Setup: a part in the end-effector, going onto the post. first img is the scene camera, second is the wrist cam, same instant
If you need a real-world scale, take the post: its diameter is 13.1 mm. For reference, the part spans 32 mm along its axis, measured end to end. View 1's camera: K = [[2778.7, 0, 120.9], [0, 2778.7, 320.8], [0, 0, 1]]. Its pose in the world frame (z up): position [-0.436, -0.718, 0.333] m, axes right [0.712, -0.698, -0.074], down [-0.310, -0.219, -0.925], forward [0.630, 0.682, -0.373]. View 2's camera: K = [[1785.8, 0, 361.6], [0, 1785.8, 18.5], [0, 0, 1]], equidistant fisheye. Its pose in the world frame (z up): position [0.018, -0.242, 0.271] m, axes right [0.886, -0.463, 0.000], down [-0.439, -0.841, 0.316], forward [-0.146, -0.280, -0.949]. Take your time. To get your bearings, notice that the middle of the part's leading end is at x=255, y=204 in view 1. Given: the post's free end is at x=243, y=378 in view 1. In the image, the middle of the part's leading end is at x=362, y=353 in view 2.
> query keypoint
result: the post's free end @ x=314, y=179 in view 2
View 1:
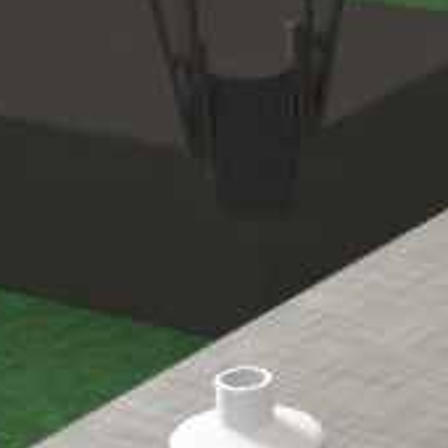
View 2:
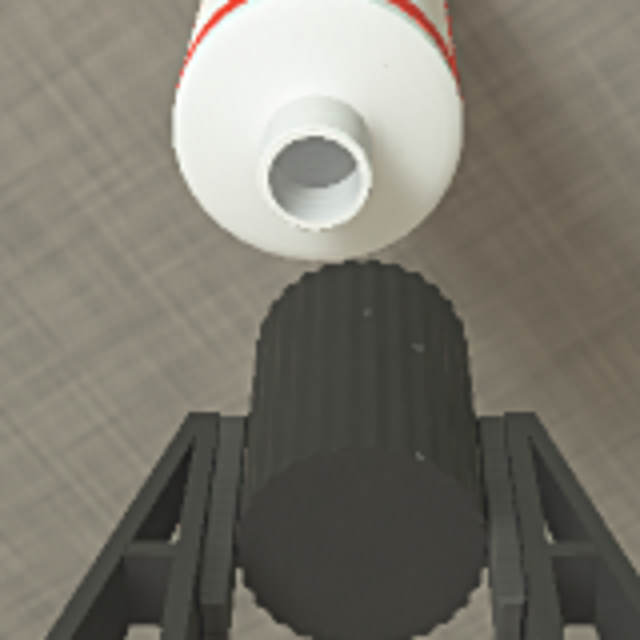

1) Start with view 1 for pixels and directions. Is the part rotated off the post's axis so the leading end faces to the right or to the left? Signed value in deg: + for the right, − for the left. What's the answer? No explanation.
0
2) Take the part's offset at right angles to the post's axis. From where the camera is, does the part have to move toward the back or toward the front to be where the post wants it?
front
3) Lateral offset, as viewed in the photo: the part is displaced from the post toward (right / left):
Right
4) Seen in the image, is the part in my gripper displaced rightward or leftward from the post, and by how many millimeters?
Rightward, 5 mm
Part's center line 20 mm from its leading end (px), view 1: x=250, y=118
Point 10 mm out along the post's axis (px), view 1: x=241, y=337
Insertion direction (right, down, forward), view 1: [0.07, 0.93, 0.37]
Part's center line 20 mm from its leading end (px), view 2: x=362, y=469
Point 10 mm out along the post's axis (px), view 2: x=312, y=216
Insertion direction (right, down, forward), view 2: [0.00, -0.32, 0.95]
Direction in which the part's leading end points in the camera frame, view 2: [0.00, -0.32, 0.95]
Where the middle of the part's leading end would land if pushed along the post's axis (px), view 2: x=362, y=178
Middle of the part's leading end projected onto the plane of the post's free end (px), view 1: x=265, y=373
